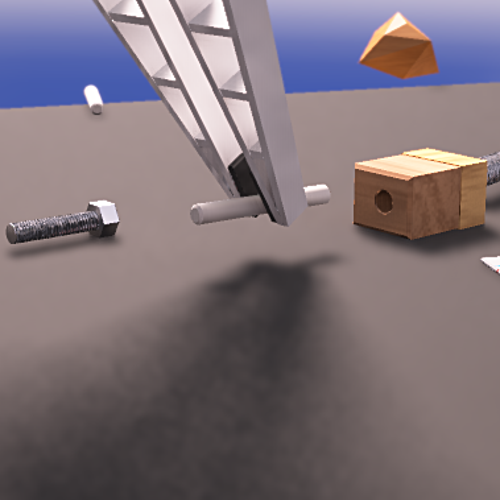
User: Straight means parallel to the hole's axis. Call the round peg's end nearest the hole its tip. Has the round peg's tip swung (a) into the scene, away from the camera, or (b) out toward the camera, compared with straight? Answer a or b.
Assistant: b

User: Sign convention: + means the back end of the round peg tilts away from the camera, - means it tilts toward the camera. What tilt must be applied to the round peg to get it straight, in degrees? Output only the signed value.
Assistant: -2

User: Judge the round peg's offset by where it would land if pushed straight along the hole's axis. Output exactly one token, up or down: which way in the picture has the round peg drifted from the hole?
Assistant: up

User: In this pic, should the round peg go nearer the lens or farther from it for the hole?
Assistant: Nearer

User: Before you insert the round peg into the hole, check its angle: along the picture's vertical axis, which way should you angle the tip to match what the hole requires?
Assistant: Up

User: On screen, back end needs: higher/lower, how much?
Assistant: Lower, 2°
